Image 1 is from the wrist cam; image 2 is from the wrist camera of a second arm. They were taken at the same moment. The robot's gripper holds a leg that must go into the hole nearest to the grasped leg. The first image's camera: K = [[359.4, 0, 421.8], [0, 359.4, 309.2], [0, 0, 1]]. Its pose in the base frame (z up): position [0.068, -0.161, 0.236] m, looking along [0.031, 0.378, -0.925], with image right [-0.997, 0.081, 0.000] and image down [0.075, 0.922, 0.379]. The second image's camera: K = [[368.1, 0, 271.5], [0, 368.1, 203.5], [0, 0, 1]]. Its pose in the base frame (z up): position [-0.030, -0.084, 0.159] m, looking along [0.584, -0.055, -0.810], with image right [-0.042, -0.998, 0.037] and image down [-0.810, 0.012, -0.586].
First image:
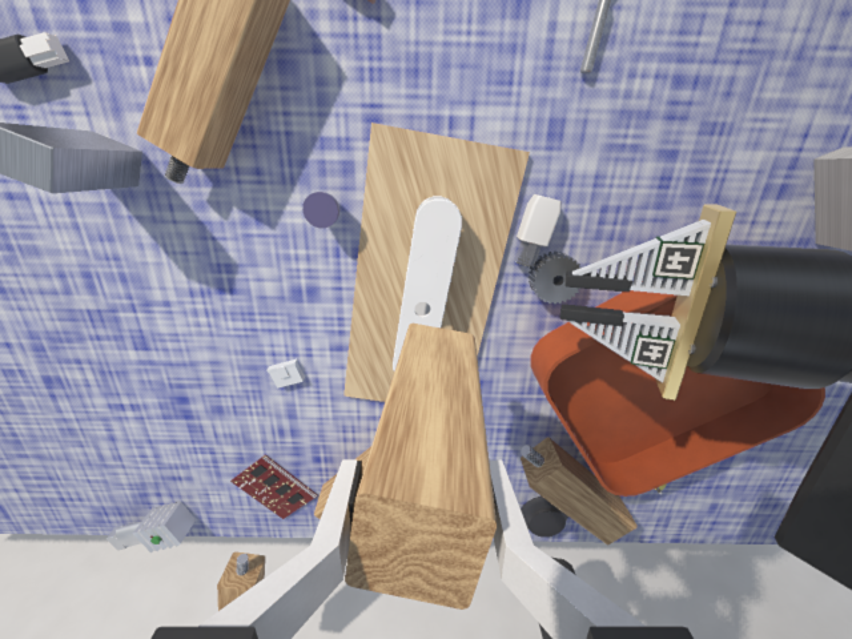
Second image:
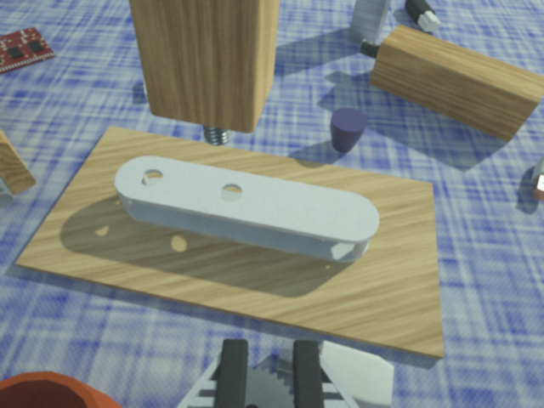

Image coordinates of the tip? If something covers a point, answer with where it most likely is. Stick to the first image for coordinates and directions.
(437, 342)

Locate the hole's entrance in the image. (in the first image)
(422, 309)

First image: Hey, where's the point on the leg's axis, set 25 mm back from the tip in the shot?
(435, 365)

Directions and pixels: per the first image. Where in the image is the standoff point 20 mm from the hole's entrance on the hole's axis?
(422, 322)

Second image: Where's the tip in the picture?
(217, 137)

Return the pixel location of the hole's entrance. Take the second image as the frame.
(231, 192)

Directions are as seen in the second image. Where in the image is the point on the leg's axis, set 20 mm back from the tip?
(215, 87)

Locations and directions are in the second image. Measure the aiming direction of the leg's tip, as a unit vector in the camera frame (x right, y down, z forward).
[-0.08, 0.65, 0.76]

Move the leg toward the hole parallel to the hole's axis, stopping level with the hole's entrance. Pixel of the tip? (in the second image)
(225, 206)

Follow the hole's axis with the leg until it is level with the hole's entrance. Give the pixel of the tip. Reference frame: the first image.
(435, 312)

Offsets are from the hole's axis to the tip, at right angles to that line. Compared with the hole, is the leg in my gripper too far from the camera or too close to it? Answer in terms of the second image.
It's too close to the camera.

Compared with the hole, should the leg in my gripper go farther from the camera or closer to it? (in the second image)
It should go farther from the camera.

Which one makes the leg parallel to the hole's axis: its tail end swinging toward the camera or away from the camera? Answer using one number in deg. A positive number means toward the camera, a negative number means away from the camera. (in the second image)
4

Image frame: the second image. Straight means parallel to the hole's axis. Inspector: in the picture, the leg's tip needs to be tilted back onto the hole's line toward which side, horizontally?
Right

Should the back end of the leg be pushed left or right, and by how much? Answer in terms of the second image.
Left, 3°

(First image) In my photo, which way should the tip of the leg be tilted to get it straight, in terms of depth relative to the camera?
Toward the camera

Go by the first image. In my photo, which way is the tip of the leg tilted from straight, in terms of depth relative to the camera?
Away from the camera
